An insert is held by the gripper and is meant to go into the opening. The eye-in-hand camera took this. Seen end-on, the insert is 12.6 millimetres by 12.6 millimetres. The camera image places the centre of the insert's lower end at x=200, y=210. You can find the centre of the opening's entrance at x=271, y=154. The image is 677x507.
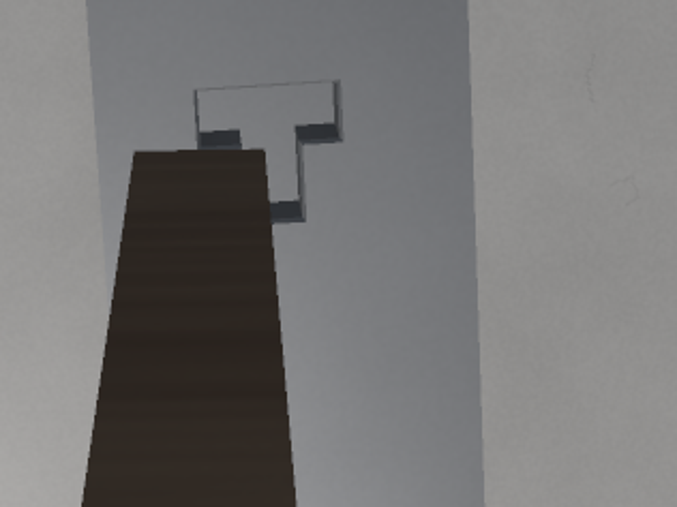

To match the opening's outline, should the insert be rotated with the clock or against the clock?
against
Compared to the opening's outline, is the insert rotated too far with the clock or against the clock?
with
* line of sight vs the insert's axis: 23.4°
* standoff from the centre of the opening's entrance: 8.6 mm
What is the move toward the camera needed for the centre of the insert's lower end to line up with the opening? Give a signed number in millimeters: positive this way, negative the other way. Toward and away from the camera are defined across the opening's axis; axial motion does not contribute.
1.2
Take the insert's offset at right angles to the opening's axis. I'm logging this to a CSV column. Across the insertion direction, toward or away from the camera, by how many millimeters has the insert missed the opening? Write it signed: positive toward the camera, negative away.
-1.2
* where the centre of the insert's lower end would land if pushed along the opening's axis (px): x=198, y=175
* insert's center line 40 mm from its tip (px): x=194, y=442
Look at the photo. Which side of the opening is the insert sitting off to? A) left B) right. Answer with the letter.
A
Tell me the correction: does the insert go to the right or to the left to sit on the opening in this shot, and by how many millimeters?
To the right, 7.7 millimeters
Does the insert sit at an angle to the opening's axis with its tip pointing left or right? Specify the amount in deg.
right, 2.2°
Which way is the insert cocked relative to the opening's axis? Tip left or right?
right
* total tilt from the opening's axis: 2.2°
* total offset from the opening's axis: 7.8 mm
